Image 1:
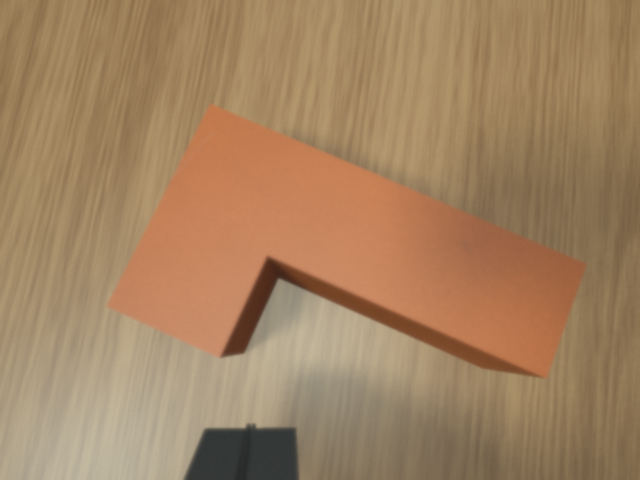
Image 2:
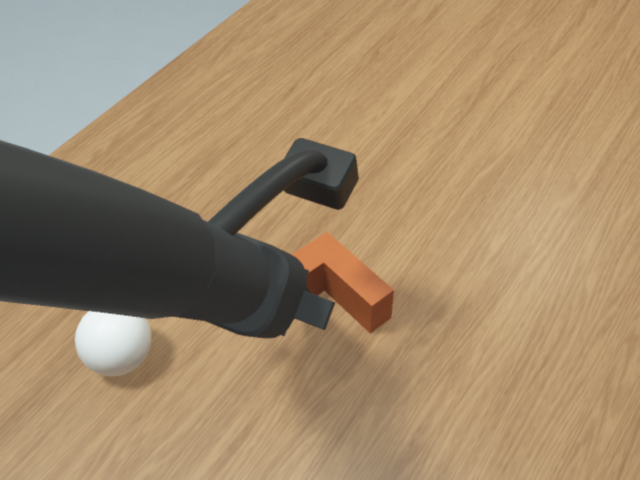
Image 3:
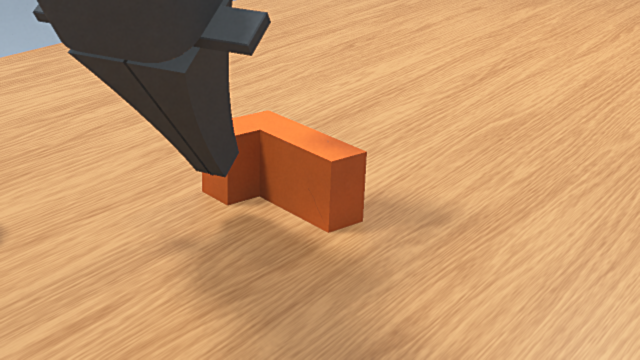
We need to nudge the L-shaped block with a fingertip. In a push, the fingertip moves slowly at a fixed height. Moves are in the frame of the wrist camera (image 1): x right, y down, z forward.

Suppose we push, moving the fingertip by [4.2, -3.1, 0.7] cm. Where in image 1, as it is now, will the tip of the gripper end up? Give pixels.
[485, 272]

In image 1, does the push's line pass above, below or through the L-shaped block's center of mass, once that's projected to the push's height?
Below it

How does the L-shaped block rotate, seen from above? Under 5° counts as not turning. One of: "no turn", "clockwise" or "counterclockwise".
counterclockwise

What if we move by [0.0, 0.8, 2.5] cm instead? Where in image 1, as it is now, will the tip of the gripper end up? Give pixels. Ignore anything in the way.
[267, 449]

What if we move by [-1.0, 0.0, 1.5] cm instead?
[211, 425]

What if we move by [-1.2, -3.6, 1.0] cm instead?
[197, 243]

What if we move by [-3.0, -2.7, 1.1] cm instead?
[102, 290]
